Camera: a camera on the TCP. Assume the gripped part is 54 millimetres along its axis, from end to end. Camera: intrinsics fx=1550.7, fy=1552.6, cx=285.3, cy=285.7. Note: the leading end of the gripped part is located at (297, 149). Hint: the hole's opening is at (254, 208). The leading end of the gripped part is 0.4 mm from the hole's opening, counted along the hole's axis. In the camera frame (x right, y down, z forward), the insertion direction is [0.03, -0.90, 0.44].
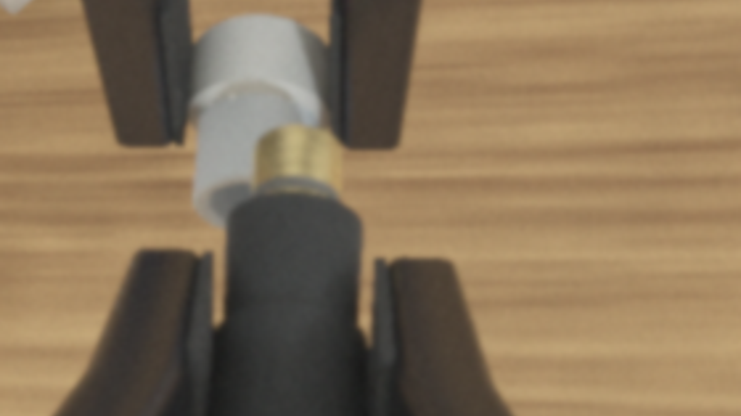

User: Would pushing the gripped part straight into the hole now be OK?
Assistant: Not yet. Swing the gripped part's tail end 3 degrees away from the camera, pivoting on its tip. Move the gripped part 4.9 mm left and 15.5 mm away from the camera. Then push it straight in.
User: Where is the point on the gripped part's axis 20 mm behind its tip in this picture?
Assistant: (291, 298)
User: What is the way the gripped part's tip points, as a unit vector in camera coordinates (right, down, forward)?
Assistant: [0.04, -0.87, 0.49]
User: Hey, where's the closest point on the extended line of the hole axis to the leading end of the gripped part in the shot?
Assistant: (254, 211)
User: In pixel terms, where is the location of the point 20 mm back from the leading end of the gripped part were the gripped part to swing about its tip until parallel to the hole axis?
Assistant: (292, 303)
